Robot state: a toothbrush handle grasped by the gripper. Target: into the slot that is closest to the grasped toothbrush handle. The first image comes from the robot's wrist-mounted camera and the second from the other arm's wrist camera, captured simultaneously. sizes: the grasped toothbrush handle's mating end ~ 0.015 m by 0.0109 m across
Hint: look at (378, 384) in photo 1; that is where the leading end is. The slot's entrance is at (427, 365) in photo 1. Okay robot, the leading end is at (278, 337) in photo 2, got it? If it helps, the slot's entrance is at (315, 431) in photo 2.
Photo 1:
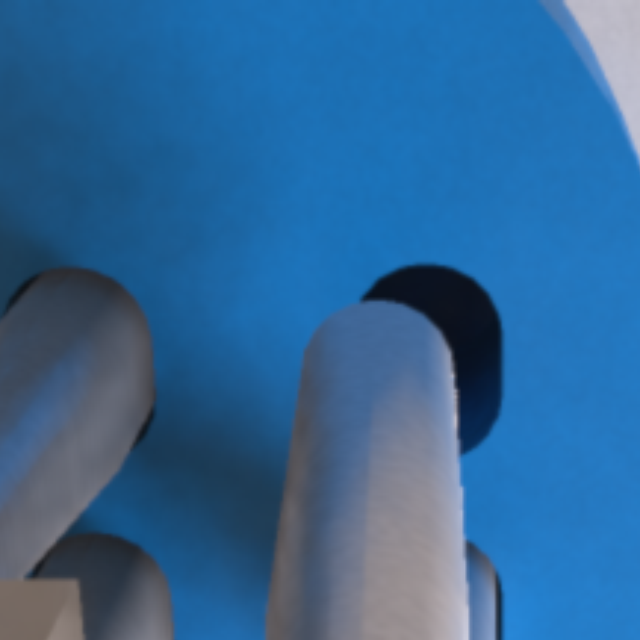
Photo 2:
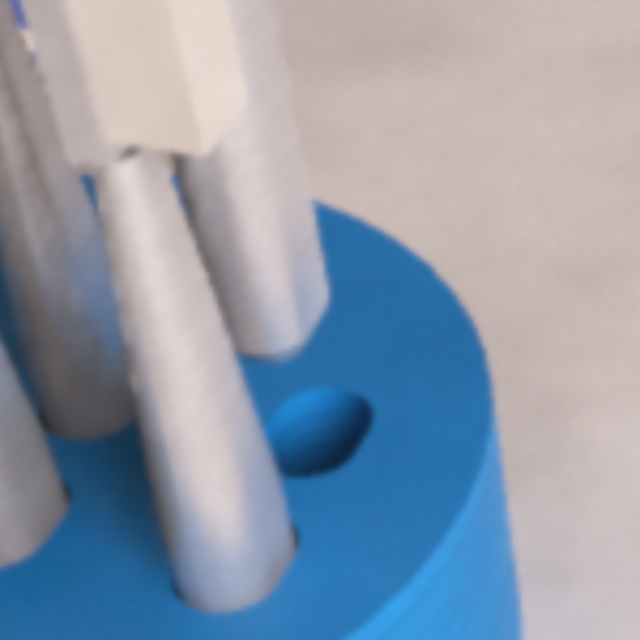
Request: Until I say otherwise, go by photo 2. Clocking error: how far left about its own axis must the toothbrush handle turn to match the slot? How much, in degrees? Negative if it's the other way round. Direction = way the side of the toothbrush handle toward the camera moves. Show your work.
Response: Across its leading end, its midline runs from (252, 331) to (305, 342)
Matched to the slot, that would run from (252, 332) to (305, 342)
So it's rolled about 1° left
Answer: -1

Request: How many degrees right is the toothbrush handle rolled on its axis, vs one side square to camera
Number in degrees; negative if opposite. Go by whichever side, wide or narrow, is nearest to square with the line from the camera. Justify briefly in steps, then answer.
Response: Across its leading end, its midline runs from (252, 331) to (305, 342)
Square to the camera, that would run from (250, 342) to (307, 332)
So it's rolled about 32° left
Answer: -32

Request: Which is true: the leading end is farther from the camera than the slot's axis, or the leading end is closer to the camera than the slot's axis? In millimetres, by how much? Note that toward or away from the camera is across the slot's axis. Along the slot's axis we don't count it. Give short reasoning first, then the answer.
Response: Photo 2: leading end at (278, 337), slot at (315, 431)
Photo 1: leading end at (378, 384), slot at (427, 365)
Let g be the gap along the axis, d the offset away from photo 2's camera, and s the offset to the right in photo 2
s ≈ -1.7 mm
In photo 2 it looks 11.4 mm out along the axis: 0.77 g + 0.64 d = 11.4
In photo 1 it looks 1.7 mm out along the axis: 0.27 g - 0.76 d - 0.59 s = 1.7
Solving: g = 12.0 mm, d = 3.4 mm
Answer: 3.4 mm farther

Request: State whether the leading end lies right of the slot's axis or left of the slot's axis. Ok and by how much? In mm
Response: 1.7 mm left

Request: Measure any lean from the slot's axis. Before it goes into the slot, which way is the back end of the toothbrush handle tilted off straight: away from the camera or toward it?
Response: The back end is tilted 4° toward the camera.

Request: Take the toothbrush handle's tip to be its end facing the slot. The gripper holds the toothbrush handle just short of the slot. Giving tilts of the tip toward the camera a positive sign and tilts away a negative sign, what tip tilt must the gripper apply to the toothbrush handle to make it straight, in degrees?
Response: +4°

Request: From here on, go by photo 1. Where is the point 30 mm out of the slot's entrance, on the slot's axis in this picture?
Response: (414, 490)

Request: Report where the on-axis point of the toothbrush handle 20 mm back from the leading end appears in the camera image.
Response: (374, 487)

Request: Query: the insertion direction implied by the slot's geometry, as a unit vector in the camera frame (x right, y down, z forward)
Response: [0.03, -0.43, 0.90]

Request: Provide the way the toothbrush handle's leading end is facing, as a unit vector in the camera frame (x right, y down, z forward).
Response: [-0.01, -0.47, 0.88]

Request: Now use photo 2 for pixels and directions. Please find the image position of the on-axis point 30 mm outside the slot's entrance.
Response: (269, 221)

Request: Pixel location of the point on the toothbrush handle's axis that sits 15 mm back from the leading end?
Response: (256, 234)

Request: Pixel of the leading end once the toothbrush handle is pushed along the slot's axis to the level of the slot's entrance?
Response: (296, 416)

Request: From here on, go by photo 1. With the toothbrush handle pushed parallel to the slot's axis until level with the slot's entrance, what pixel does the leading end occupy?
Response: (386, 341)
